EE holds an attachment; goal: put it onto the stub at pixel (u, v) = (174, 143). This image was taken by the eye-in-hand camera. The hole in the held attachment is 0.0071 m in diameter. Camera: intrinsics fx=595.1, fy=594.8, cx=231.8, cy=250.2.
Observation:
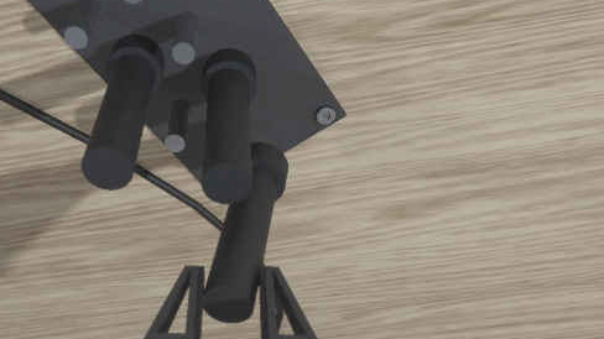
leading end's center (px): (261,165)
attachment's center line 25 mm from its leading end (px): (249,212)
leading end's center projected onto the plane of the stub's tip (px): (260,159)
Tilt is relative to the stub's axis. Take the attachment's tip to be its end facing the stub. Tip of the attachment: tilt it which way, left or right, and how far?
9° to the left
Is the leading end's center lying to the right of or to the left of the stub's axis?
right
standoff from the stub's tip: 3 mm
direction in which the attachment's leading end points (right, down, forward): [0.17, -0.66, 0.73]
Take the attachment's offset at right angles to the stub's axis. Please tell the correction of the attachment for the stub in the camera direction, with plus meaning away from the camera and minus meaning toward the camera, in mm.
-5 mm
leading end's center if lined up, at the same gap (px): (173,149)
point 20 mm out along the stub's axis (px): (169,180)
